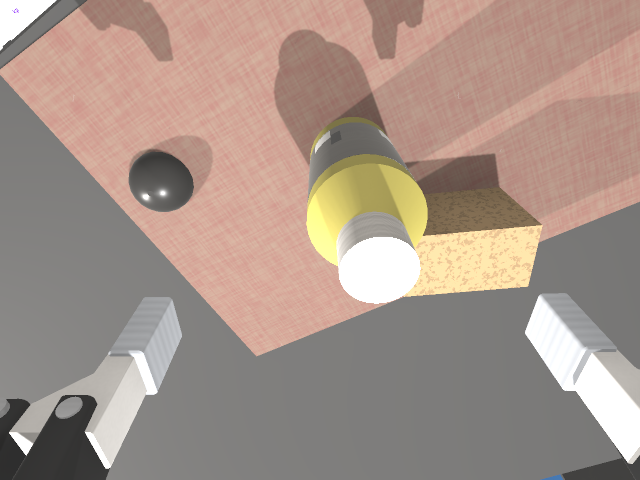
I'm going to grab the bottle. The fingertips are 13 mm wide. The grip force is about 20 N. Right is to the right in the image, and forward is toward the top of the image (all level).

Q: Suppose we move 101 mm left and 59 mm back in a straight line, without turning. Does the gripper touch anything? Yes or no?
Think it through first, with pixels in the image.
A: Path of the gripper's tip: (354, 315) to (80, 433)
Height above the table: 144 mm to 144 mm
Nothing is in the way.
Answer: No
